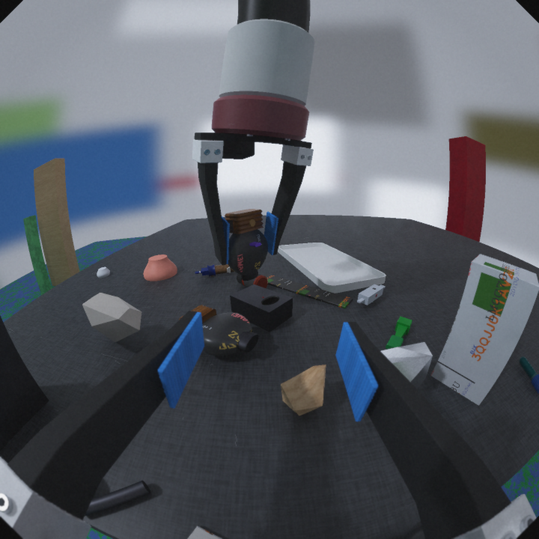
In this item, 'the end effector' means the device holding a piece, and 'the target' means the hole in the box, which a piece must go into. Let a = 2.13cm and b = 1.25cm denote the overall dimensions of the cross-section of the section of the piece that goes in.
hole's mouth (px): (270, 300)
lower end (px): (250, 277)
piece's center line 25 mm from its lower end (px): (247, 254)
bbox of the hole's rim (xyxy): [262, 296, 278, 304]
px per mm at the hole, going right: 1.0
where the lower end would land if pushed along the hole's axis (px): (251, 294)

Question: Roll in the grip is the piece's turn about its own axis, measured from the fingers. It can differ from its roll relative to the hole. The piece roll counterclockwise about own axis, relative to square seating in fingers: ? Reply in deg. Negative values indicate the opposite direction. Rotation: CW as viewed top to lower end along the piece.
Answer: 17

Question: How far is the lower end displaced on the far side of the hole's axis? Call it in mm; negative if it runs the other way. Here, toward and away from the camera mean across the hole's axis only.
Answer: 16.3

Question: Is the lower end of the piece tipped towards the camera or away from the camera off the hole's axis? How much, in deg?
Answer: 1° away

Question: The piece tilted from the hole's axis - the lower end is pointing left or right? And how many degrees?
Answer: 3° right

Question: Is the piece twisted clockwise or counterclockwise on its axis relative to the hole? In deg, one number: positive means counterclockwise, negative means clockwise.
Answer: -1
